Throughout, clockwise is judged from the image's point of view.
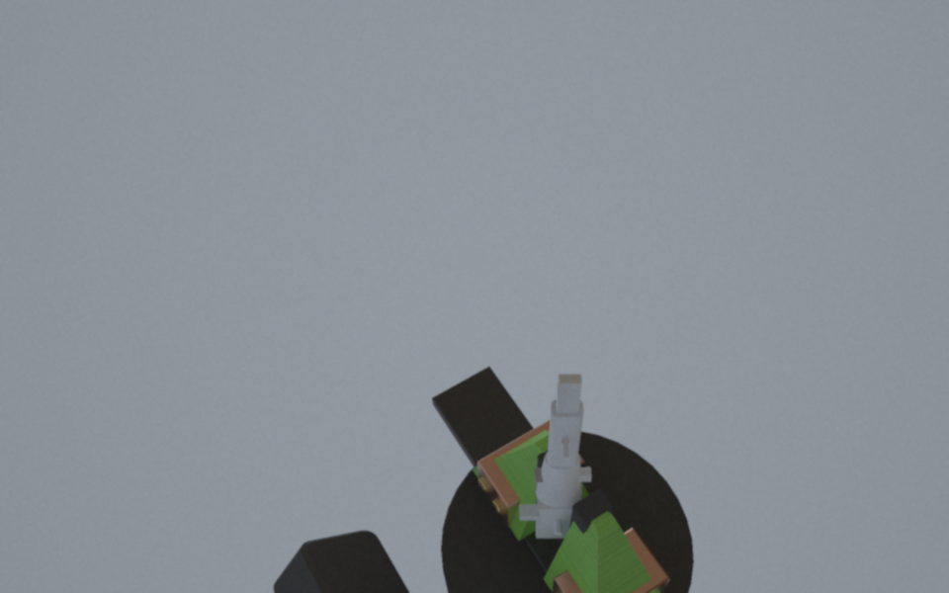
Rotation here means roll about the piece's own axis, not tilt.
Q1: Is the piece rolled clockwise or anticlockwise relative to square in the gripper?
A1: Clockwise
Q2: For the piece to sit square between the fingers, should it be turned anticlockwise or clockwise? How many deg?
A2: 32° anticlockwise
